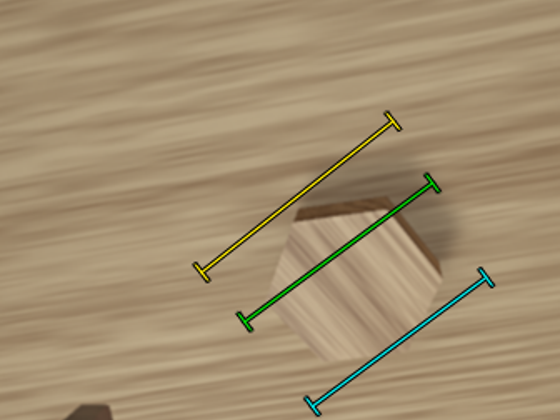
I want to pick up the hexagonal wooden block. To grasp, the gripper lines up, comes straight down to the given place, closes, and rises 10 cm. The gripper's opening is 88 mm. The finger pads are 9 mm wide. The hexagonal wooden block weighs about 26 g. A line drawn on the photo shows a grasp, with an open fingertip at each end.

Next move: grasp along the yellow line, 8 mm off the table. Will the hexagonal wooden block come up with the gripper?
No.
